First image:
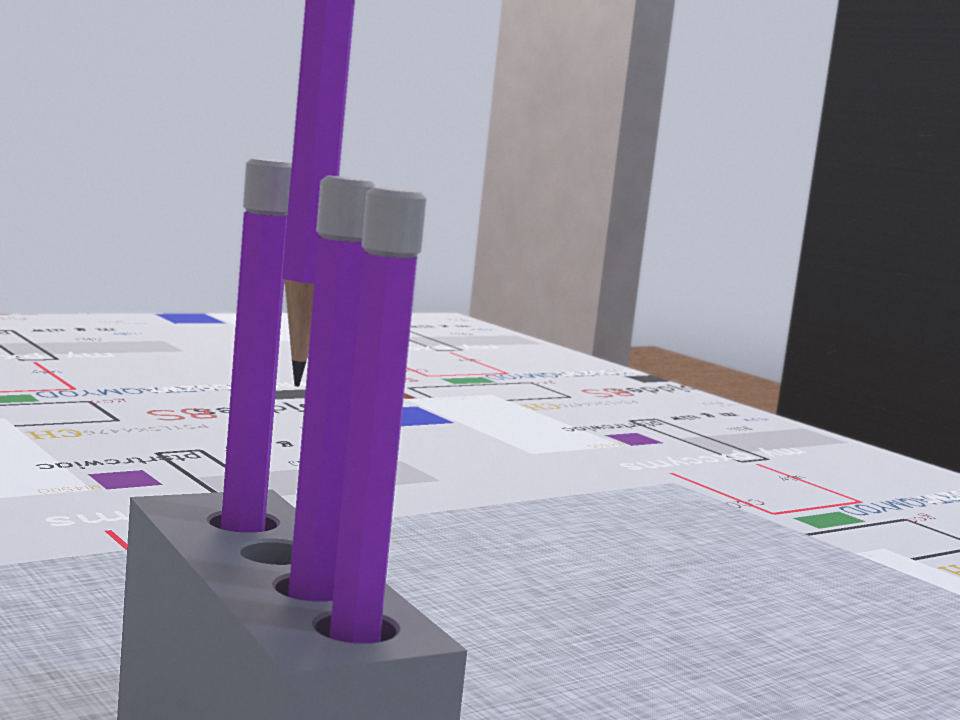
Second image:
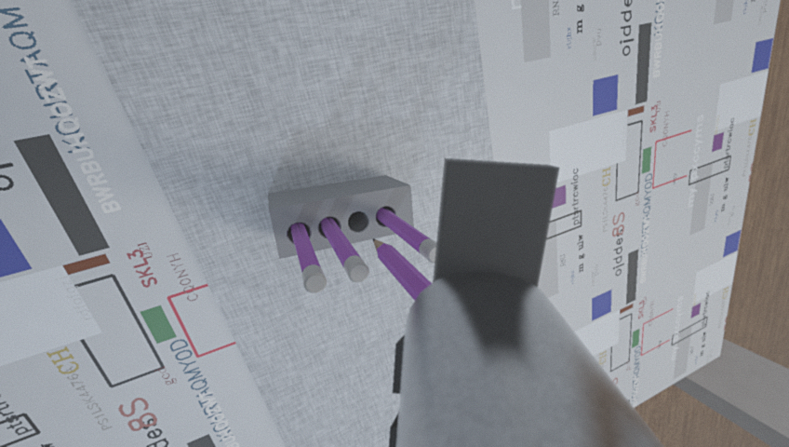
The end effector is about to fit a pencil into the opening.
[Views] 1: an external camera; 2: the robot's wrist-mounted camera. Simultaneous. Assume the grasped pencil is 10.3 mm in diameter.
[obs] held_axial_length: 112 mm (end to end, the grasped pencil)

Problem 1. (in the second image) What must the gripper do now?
It's lined up and straight, so guide it straight in.
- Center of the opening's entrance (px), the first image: [276, 551]
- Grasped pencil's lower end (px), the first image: [296, 386]
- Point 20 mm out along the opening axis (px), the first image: [283, 458]
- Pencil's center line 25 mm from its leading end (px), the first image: [307, 264]
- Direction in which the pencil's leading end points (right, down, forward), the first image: [-0.11, 0.98, 0.18]
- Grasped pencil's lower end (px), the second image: [373, 239]
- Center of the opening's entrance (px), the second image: [358, 221]
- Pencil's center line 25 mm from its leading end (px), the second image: [386, 253]
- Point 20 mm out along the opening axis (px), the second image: [366, 229]
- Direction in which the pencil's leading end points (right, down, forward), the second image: [-0.35, -0.27, 0.90]
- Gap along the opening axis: 35 mm
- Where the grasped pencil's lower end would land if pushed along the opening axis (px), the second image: [358, 224]
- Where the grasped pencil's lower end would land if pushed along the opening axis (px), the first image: [283, 550]

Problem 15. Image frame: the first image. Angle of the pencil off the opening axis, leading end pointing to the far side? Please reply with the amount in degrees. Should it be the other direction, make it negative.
0
